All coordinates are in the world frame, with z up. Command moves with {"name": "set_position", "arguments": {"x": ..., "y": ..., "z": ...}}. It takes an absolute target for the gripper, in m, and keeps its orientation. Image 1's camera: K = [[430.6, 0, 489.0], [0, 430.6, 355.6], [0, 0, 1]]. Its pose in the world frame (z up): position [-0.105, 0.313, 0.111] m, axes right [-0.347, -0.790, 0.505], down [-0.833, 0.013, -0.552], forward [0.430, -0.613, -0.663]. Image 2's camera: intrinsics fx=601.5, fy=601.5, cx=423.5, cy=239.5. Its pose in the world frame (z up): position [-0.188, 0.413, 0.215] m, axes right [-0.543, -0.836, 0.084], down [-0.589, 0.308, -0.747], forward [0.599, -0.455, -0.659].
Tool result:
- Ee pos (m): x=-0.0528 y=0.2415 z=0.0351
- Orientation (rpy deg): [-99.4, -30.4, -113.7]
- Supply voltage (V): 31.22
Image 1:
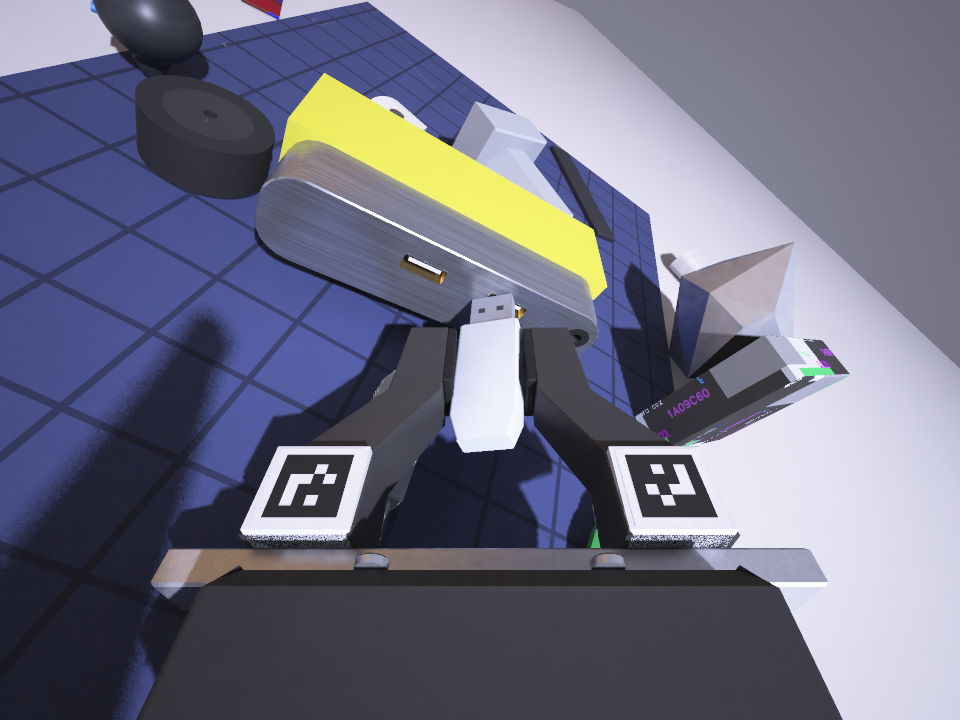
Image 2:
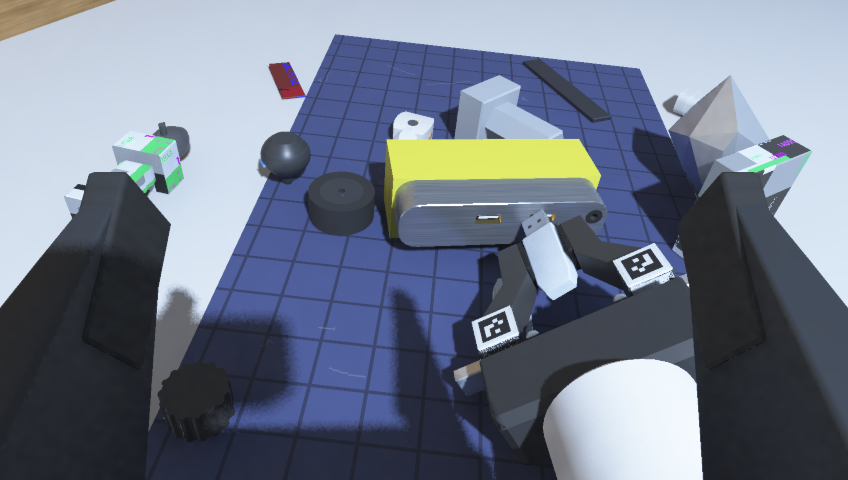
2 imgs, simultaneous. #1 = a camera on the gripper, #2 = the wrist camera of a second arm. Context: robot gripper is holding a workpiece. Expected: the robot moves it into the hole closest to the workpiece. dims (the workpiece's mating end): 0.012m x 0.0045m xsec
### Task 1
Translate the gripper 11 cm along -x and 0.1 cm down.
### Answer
{"name": "set_position", "arguments": {"x": -0.1628, "y": 0.2415, "z": 0.0341}}
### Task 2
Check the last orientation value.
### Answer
[-99.4, -30.4, -113.7]
